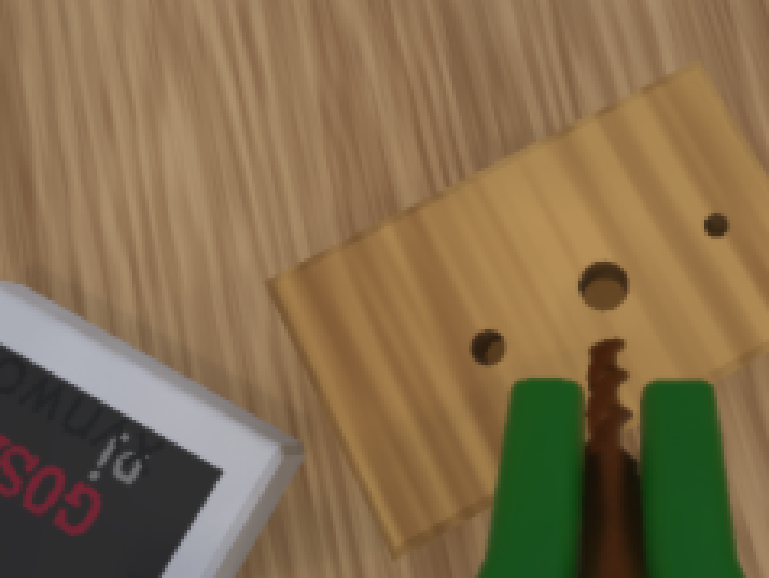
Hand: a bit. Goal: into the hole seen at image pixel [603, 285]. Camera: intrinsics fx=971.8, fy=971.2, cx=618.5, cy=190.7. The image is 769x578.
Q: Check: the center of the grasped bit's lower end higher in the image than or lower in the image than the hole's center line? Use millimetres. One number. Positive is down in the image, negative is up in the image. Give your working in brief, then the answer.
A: Lower end at (607,347), hole at (603,285)
Gap along the axis ≈ 0.5 mm
Pushed straight in, it lands at (607,348)
Its miss has a component of 62.3 px down in the image
Scale that way ≈ 8.81 px/mm
Offset = 62.3 / 8.81 = 7.1 mm
Final answer: 7.1
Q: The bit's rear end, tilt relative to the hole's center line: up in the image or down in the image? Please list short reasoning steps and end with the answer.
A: Lower end at (607,347)
30 mm back along its center line: (610,454)
If it were straight, that would be at (607,323)
The difference has a component of 130.7 px down in the image
At about 12.41 px/mm, that's 130.7 / 12.41 = 10.5 mm
Its rear end leans asin(10.5 / 30) = 20° that way, so its lower end points up in the image
Final answer: down
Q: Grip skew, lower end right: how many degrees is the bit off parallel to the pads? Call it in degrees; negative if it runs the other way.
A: -1
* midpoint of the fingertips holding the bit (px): (612,447)
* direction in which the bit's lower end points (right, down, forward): [-0.02, -0.13, 0.99]
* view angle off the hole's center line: 7 degrees
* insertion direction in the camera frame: [-0.01, 0.22, 0.97]
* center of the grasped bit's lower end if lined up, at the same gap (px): (603,285)
